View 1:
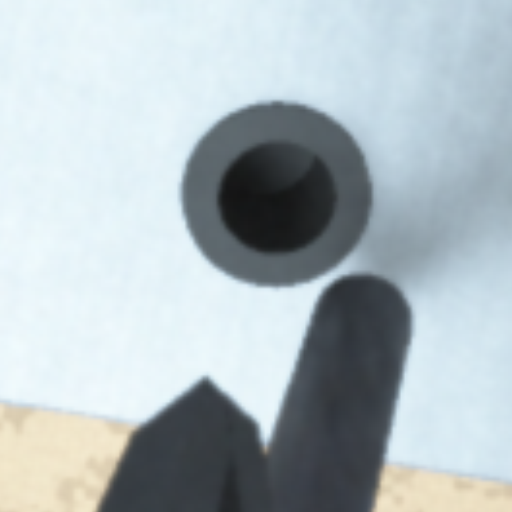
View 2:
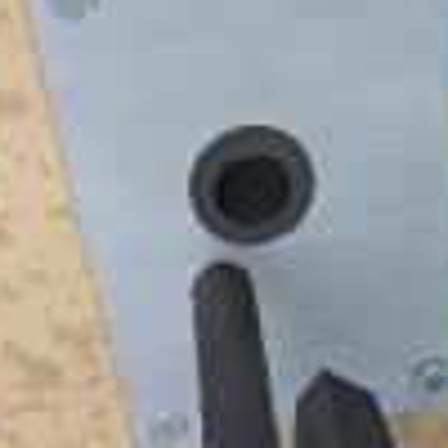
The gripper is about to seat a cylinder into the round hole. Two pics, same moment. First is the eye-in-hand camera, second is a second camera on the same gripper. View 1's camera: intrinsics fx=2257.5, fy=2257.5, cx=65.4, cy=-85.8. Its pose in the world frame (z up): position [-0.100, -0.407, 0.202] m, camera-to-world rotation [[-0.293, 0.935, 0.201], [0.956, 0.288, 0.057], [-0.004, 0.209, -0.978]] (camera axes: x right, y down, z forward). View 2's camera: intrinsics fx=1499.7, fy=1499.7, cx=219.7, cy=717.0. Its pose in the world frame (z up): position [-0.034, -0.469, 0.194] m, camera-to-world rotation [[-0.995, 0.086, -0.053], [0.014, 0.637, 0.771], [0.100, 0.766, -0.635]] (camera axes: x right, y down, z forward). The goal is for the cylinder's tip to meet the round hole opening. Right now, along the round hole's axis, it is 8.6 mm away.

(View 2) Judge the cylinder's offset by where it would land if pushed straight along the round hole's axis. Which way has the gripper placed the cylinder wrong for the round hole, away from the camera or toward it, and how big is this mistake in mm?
Away from the camera, 6 mm.

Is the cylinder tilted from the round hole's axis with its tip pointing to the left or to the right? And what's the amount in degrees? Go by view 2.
1 deg right

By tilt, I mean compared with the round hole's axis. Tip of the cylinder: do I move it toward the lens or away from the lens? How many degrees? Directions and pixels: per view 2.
Toward the lens, 13°

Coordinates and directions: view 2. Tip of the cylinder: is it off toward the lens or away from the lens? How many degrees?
Away from the lens, 13°

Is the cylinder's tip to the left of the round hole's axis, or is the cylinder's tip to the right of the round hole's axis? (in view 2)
Left

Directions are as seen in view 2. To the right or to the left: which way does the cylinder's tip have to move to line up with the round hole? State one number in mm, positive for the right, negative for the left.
5

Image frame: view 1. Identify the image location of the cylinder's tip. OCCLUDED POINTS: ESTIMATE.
[362, 321]

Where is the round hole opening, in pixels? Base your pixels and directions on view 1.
[277, 198]

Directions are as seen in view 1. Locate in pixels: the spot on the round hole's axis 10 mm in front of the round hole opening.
[289, 245]

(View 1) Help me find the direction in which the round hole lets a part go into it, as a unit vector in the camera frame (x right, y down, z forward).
[0.00, -0.21, 0.98]

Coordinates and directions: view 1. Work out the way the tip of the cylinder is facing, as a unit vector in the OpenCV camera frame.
[0.23, -0.19, 0.96]

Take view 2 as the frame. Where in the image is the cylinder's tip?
[222, 291]

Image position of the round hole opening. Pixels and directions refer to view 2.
[252, 190]

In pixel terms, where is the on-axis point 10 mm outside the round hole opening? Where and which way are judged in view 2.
[263, 240]

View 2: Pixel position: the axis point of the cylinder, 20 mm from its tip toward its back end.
[232, 368]

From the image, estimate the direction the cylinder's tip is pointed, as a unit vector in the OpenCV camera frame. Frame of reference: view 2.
[-0.05, -0.61, 0.79]

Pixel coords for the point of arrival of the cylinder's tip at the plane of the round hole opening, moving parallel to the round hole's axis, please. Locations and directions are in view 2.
[215, 248]

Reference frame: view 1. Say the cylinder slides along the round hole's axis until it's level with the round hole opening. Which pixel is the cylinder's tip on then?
[348, 277]

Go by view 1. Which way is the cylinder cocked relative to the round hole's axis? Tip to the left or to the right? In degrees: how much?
12 deg right
